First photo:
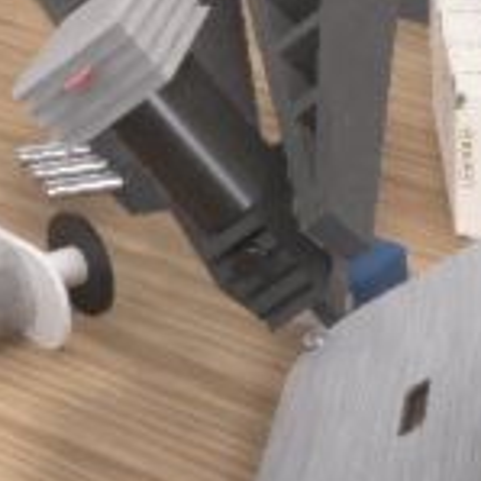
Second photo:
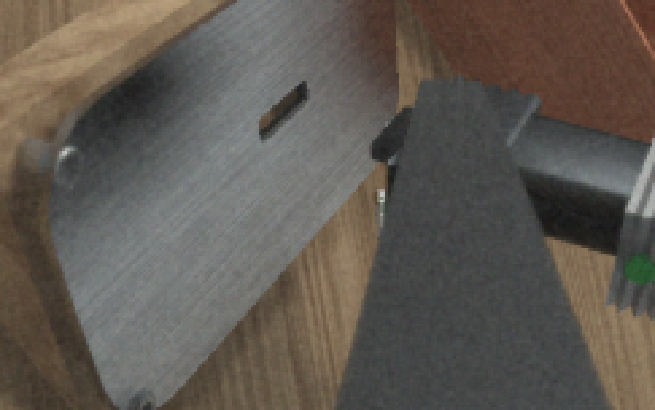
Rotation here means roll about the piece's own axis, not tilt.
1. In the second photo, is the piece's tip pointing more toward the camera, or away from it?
away
